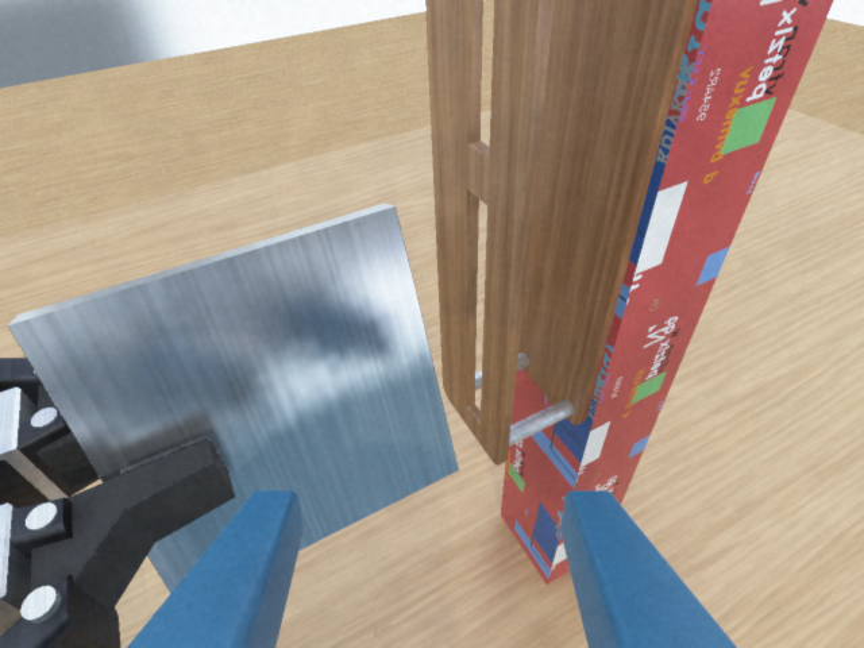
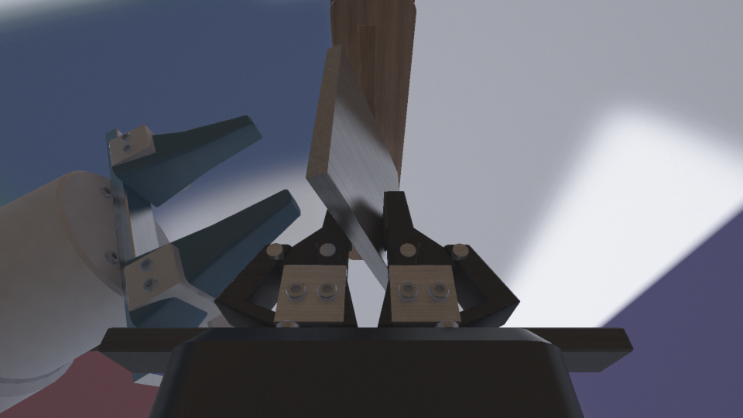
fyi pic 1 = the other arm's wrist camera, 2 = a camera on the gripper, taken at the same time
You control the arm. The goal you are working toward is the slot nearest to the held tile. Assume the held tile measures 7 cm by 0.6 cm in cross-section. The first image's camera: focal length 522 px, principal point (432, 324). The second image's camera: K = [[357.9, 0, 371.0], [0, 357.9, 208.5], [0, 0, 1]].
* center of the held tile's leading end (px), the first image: (426, 349)
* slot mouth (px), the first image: (474, 327)
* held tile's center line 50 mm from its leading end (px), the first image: (212, 437)
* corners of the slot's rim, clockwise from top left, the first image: (468, 192), (485, 207), (479, 422), (467, 407)
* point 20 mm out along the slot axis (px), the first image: (400, 358)
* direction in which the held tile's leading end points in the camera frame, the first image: [0.88, -0.35, 0.31]
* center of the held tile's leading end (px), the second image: (367, 120)
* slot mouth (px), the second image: (367, 104)
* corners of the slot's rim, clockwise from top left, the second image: (359, 26), (375, 26), (373, 161), (361, 161)
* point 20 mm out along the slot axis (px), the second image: (367, 130)
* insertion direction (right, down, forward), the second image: [0.00, -0.75, 0.66]
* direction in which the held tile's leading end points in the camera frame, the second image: [0.00, -0.75, 0.66]
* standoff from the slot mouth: 13.4 mm
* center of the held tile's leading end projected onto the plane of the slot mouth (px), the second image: (367, 103)
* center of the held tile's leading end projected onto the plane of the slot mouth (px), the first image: (474, 329)
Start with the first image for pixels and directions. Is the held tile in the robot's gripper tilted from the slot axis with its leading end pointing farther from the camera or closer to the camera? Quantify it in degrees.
0.0°
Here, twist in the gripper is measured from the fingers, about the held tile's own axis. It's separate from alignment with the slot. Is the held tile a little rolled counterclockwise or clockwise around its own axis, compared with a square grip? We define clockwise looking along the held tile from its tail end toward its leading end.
counterclockwise
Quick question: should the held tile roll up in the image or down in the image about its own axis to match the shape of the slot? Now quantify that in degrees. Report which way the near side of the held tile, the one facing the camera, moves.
down, 20.9°
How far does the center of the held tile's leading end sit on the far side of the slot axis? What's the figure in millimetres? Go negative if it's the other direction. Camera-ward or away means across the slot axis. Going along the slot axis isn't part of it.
+0.6
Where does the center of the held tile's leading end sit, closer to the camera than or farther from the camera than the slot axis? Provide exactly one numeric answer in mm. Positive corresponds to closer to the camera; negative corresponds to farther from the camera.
-0.6
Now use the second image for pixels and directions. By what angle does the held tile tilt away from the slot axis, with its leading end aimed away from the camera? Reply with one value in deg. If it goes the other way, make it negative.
0.0
